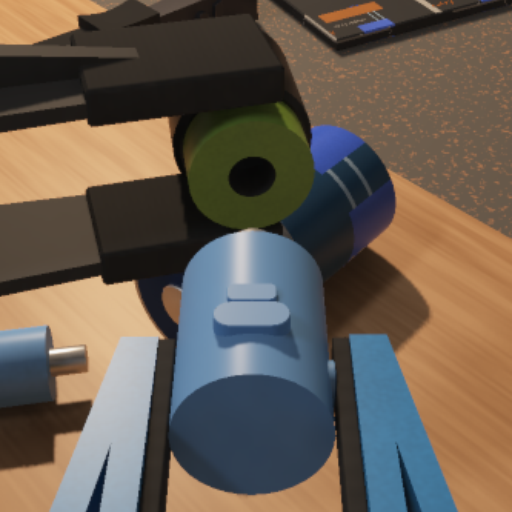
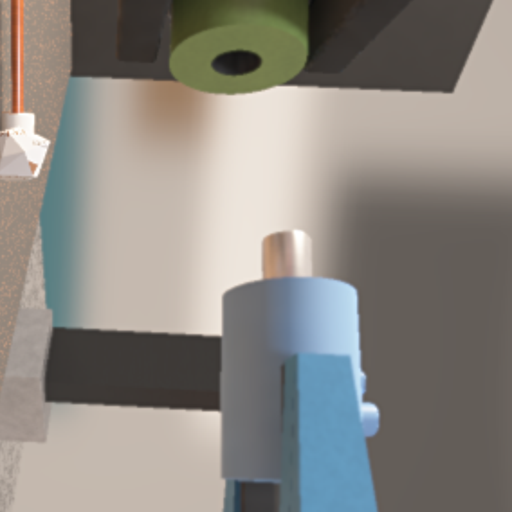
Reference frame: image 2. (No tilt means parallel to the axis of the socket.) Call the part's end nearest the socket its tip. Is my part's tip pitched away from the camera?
Yes.
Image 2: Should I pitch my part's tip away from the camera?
No.
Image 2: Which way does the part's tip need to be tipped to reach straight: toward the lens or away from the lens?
Toward the lens, by 8°.
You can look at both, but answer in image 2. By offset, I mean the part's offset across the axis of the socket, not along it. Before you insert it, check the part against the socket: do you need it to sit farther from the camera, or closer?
Farther
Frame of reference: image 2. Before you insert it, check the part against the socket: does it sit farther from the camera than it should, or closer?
Closer
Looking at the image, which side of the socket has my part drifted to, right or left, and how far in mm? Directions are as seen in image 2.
Right, 7.2 mm
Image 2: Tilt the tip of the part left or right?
Right
